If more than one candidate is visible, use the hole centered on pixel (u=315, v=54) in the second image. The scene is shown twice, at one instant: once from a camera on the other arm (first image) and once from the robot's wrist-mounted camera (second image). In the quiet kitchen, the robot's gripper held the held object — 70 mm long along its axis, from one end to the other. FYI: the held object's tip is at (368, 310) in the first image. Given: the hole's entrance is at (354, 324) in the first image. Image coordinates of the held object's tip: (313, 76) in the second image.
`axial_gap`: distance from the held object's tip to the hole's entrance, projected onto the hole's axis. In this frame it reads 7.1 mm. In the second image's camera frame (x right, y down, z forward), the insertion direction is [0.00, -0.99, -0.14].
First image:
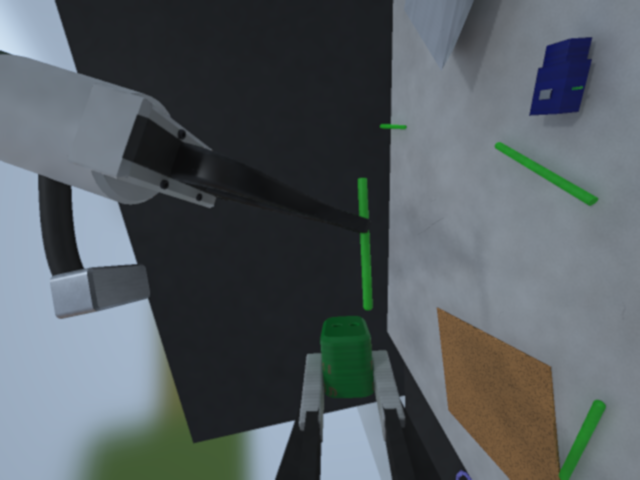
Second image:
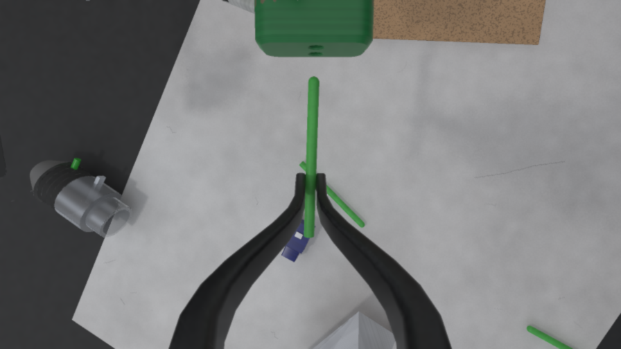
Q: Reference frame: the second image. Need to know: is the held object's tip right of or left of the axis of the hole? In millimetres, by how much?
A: left, 1 mm

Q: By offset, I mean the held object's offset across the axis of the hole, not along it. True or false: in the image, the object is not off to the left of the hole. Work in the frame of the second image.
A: False

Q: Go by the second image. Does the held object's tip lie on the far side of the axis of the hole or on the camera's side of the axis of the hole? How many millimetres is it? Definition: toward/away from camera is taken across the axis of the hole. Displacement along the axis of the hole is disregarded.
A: far side, 8 mm

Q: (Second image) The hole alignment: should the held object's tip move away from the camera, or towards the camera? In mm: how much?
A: towards, 8 mm

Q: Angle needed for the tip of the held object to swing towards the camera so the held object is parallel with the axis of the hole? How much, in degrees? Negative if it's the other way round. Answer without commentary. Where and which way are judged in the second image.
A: -1.7

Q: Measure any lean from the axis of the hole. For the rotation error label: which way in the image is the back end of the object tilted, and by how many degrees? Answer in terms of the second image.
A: Left, 1.6°
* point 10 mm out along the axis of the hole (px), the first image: (353, 305)
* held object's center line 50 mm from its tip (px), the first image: (364, 216)
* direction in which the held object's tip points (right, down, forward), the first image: [0.04, 1.00, -0.01]
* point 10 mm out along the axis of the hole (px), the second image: (315, 80)
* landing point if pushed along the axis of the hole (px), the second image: (314, 58)
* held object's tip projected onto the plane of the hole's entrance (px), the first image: (369, 323)

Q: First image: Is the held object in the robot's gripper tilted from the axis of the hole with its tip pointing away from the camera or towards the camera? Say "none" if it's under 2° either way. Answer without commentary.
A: none
